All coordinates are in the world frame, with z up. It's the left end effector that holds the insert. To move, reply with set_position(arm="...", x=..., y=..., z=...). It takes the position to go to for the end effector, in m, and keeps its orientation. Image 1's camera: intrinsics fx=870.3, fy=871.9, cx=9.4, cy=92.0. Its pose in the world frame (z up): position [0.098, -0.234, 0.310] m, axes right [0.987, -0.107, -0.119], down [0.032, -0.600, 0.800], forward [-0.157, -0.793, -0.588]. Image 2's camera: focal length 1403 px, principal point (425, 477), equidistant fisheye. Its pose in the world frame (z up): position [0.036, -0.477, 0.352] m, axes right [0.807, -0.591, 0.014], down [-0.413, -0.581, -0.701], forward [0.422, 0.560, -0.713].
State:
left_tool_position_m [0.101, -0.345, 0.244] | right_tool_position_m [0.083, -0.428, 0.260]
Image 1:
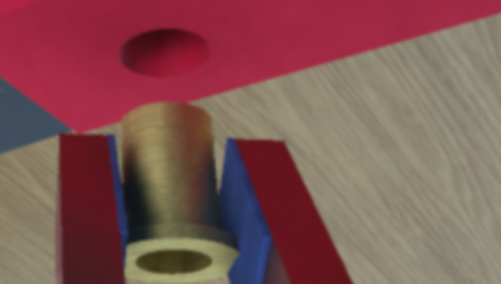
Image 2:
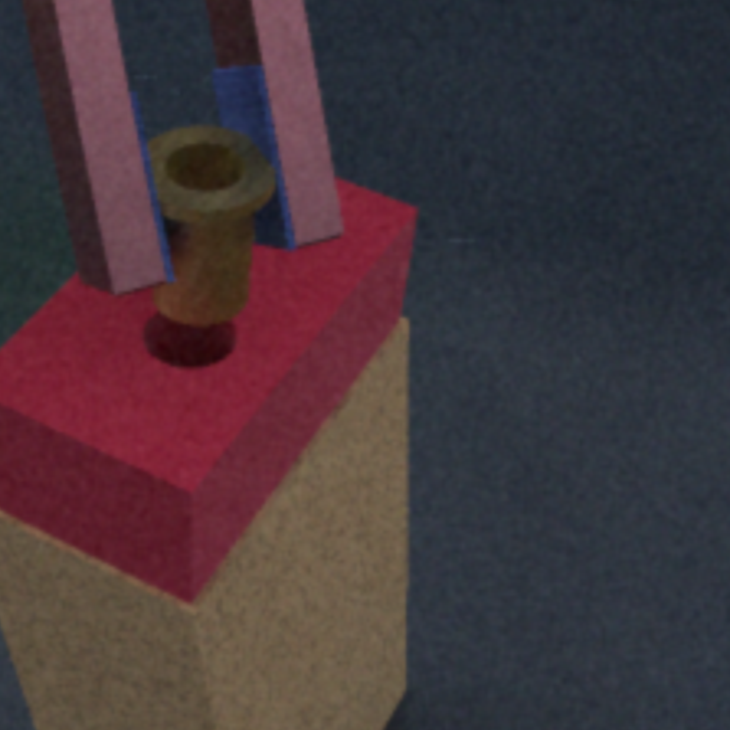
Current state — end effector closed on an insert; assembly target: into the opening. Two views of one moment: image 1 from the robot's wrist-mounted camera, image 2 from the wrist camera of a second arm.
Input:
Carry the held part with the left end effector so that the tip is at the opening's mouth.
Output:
set_position(arm="left", x=0.101, y=-0.341, z=0.234)
